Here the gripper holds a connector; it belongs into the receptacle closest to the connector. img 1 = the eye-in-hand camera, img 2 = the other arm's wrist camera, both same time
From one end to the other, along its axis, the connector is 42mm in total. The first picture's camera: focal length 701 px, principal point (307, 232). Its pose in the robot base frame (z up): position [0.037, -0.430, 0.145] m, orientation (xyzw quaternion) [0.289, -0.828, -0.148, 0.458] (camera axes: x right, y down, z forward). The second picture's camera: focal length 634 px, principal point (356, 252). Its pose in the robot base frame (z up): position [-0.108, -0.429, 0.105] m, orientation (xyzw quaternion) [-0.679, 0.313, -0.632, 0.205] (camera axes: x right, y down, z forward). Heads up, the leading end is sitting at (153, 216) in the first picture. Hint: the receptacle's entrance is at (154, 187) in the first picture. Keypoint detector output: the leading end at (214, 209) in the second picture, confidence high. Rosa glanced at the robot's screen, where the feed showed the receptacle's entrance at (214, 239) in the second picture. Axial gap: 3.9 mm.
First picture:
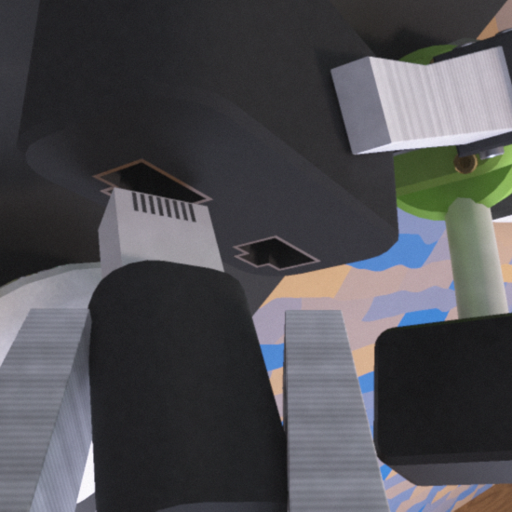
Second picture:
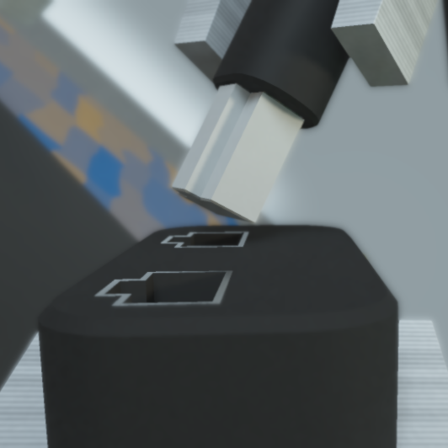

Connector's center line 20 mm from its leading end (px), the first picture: (173, 340)
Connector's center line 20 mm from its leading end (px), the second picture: (279, 73)
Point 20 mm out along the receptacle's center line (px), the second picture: (209, 80)
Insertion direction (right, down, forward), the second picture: [-0.01, 0.99, 0.17]
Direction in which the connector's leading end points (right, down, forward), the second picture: [-0.40, 0.91, -0.13]
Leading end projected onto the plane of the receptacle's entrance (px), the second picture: (215, 239)
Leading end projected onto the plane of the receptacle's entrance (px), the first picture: (155, 187)
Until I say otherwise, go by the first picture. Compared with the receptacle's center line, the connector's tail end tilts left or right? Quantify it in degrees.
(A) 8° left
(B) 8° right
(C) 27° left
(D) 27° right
B
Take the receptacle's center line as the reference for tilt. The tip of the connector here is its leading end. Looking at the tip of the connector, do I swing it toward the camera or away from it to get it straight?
Toward
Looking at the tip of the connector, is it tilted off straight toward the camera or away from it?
Away
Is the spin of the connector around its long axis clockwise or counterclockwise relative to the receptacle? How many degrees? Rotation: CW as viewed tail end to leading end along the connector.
29° counterclockwise
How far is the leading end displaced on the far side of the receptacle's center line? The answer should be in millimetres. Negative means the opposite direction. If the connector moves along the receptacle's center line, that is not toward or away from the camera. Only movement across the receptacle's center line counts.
0
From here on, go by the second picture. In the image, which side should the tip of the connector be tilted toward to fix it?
Right
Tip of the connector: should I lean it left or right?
Right.
